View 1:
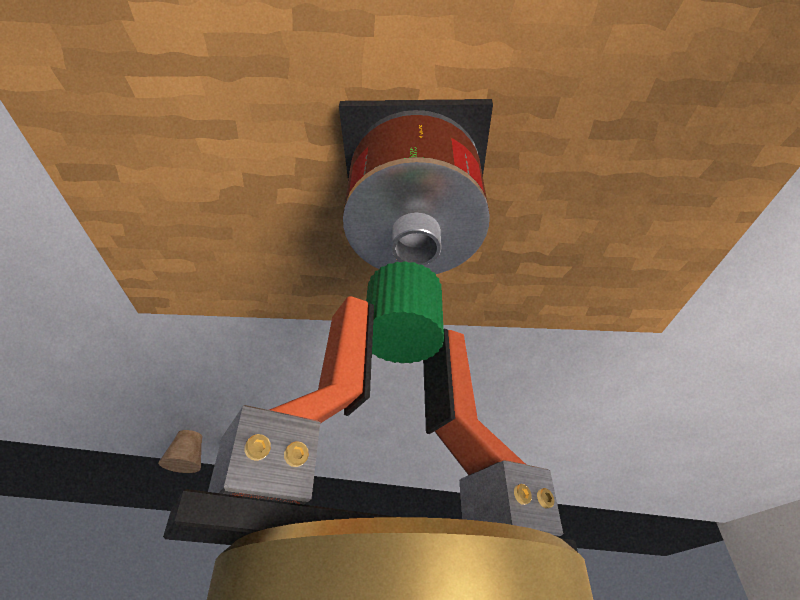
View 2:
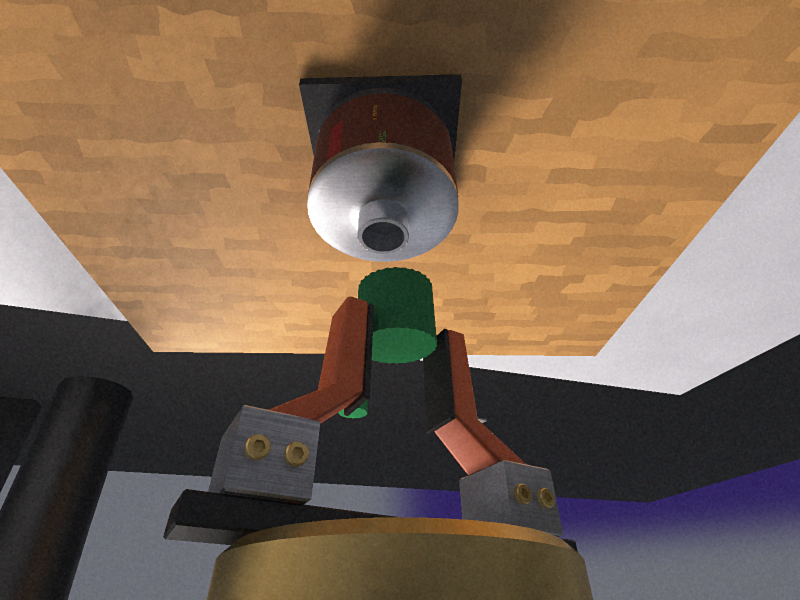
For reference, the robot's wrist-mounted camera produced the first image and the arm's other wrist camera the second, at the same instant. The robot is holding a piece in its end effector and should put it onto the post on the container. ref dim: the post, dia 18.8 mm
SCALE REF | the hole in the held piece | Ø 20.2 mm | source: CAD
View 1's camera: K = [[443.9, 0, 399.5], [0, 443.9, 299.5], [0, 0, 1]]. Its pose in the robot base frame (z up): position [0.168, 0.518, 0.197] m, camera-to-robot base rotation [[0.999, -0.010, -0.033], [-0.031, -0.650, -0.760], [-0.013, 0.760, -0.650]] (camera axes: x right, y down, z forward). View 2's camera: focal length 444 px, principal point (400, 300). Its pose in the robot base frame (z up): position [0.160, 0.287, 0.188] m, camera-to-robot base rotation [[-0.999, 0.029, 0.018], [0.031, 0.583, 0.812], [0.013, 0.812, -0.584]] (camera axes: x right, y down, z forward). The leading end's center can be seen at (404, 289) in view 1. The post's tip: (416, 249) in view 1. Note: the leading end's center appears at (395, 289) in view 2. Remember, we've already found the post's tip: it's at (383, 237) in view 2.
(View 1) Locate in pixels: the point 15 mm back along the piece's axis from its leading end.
(403, 322)

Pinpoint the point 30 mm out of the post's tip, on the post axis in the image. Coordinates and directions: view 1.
(417, 311)

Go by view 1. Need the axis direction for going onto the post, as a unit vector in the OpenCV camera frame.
[0.01, -0.76, 0.65]

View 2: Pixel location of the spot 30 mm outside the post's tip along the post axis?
(382, 305)

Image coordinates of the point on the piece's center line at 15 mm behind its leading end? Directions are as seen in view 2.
(396, 328)

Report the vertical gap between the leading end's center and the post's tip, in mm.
22.0

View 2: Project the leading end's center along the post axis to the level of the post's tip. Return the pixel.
(394, 241)

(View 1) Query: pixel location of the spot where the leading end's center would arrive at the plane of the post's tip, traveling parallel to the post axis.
(405, 244)

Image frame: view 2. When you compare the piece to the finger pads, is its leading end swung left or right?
left

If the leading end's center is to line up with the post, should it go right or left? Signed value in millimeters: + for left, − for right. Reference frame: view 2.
+4.3

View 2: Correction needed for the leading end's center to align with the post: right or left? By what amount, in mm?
4.3 mm left

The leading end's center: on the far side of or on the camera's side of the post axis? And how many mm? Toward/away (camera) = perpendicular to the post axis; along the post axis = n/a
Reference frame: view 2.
1.9 mm to the far side

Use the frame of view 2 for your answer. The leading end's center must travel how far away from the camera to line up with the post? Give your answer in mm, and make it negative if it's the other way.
-1.9

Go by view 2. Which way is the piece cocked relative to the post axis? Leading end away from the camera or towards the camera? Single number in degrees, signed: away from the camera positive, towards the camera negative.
-3.3

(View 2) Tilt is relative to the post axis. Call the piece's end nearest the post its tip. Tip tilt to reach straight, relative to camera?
3.3° away from the camera.
